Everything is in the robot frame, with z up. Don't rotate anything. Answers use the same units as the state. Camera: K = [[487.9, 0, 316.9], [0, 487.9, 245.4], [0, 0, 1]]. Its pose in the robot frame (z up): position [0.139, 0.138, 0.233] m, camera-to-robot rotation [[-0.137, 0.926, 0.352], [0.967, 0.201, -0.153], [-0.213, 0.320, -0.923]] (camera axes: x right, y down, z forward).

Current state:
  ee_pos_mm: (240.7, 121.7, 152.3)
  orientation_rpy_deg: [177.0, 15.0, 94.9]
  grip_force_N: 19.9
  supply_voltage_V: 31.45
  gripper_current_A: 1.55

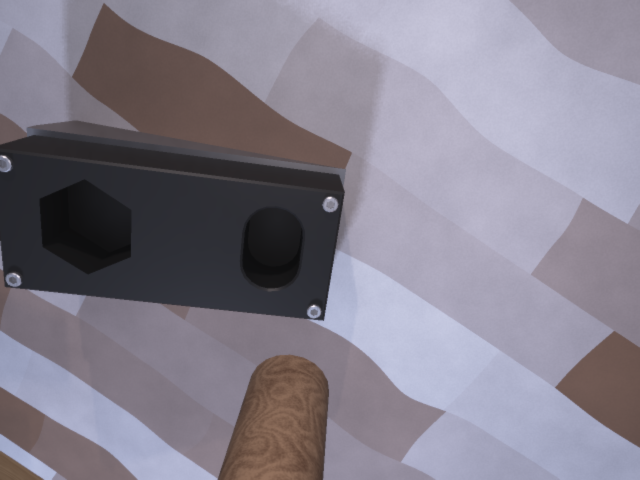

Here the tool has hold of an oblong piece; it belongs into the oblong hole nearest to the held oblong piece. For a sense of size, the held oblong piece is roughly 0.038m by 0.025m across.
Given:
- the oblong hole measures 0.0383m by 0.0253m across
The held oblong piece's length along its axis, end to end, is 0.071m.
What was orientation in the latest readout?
[177.0, 15.0, 94.9]

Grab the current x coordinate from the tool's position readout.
240.7 mm

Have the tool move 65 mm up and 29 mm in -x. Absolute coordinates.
(211.7, 121.7, 217.3)
